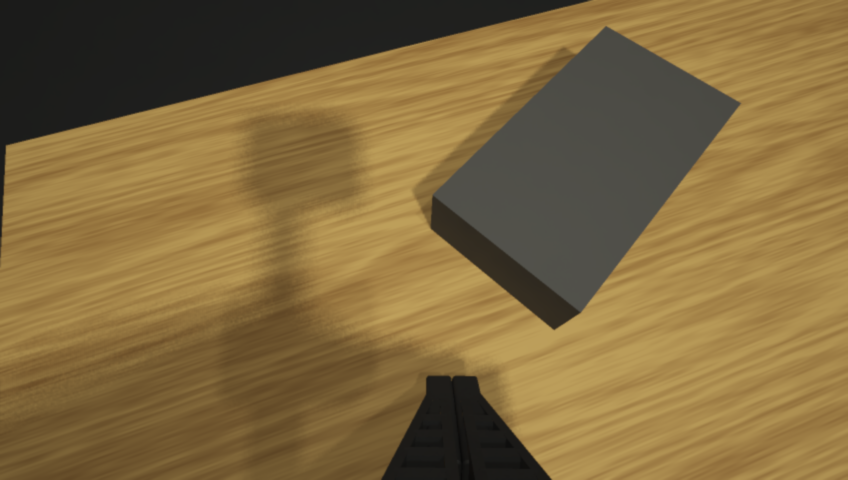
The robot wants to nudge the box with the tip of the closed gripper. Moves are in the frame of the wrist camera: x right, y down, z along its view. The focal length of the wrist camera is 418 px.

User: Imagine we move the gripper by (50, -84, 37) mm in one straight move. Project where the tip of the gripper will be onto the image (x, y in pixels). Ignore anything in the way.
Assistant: (569, 148)

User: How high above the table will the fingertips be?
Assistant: 8 mm

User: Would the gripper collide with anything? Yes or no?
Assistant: Yes
